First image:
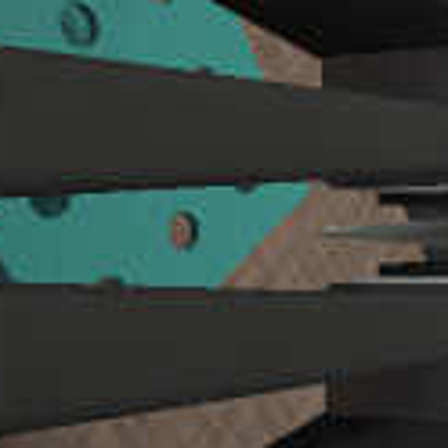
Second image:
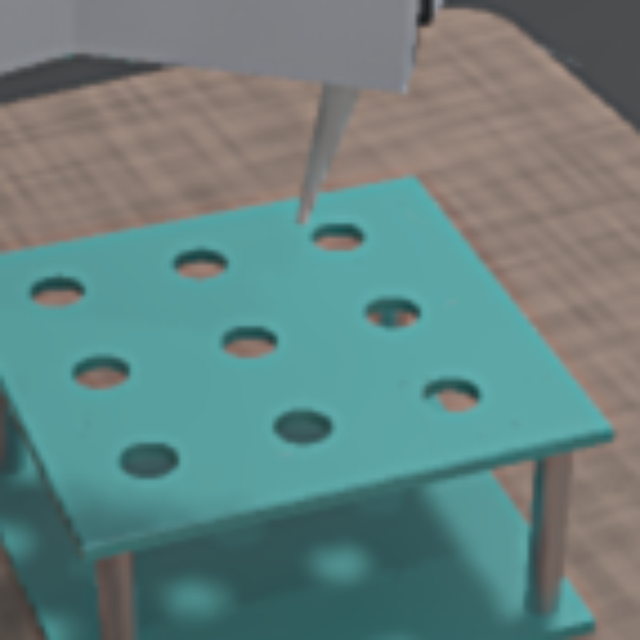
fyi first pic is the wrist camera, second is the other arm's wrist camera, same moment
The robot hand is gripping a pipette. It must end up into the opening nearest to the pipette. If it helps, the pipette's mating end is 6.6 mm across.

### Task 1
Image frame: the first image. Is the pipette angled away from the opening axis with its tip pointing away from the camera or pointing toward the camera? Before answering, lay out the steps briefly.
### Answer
If it were straight, the pipette would be seen about 54° from end-on
It's seen about 69° from end-on
Its back end leans 69 - 54 = 15° away from the camera, so its tip points toward the camera
Answer: Toward

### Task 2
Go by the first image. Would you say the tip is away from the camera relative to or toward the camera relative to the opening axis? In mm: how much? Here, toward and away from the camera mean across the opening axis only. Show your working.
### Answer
The first image: tip at (320, 232), opening at (184, 231)
The second image: tip at (301, 221), opening at (303, 426)
Let g be the gap along the axis, d the offset away from the first image's camera, and s the offset downward in the first image
s ≈ 0.7 mm
In the first image it looks 21.9 mm out along the axis: 0.73 g + 0.69 d = 21.9
In the second image it looks -0.2 mm across the axis (right is positive): 0.98 d - 0.22 s = -0.2
Solving: g = 30.0 mm, d = 0.0 mm
Answer: 0.0 mm

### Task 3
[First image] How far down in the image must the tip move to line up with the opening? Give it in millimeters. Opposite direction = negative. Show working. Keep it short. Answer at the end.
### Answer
Tip at (320, 232), opening at (184, 231)
Gap along the axis ≈ 30.2 mm
Pushed straight in, it lands at (184, 234)
Its miss has a component of 3.6 px down in the image
Scale that way ≈ 5.32 px/mm
Offset = 3.6 / 5.32 = 0.7 mm
Answer: -0.7
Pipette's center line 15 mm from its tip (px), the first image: (403, 232)
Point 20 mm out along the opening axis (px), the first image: (272, 229)
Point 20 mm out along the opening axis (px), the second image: (303, 292)
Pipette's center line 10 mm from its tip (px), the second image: (322, 151)
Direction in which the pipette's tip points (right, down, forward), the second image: [-0.26, 0.68, 0.69]
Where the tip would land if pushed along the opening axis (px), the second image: (301, 430)
